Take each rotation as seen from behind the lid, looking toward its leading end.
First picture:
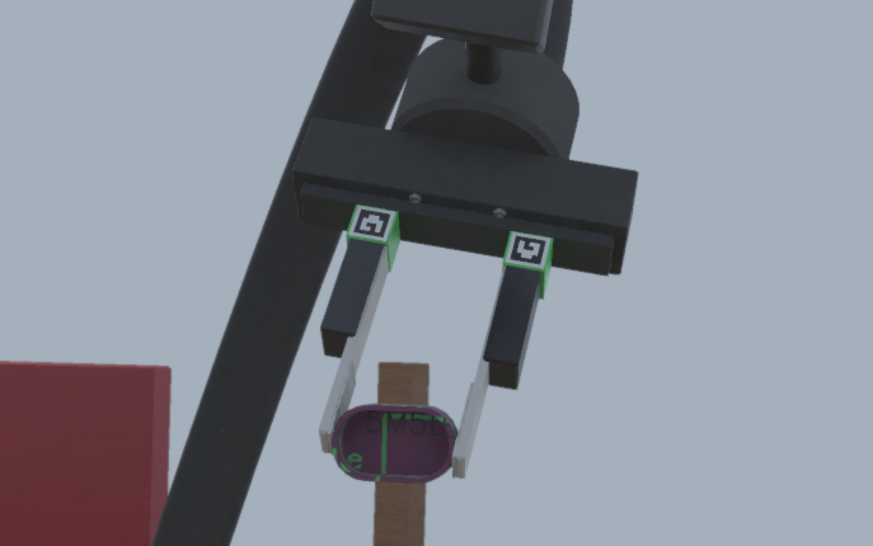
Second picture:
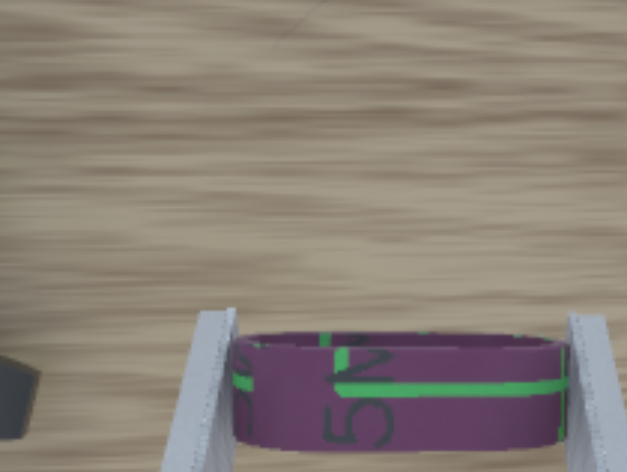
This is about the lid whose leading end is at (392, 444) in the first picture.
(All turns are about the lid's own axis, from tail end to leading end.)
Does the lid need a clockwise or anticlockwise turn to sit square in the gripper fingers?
anticlockwise
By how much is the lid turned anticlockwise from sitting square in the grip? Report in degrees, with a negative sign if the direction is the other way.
-9
